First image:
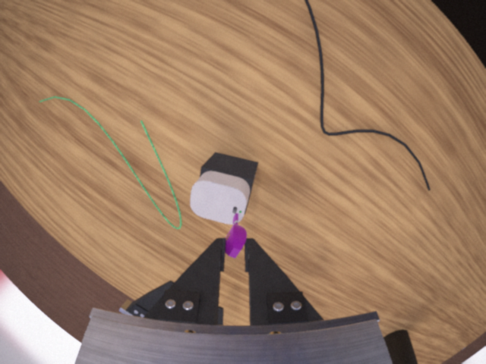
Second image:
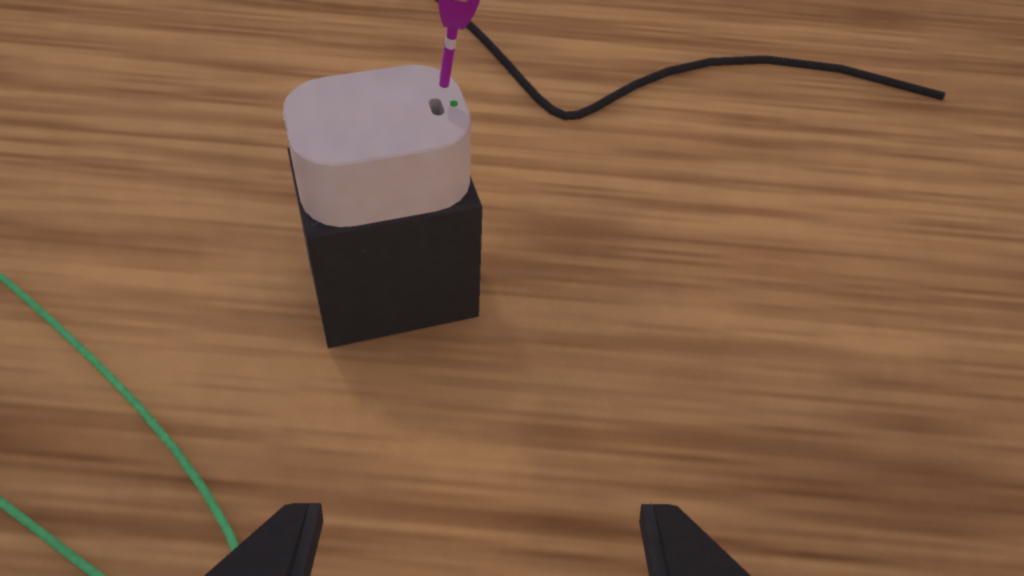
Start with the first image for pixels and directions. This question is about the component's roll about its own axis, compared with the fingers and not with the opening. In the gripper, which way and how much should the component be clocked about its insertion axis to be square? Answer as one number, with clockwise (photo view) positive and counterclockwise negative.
-27°
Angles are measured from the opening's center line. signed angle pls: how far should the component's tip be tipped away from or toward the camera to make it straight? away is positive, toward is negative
-3°
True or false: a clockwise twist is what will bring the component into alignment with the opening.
False
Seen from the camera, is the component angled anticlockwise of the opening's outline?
No
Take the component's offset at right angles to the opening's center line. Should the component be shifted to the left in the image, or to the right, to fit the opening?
It should be shifted to the left.
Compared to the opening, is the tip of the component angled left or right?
Left.
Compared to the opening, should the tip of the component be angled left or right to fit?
Right.
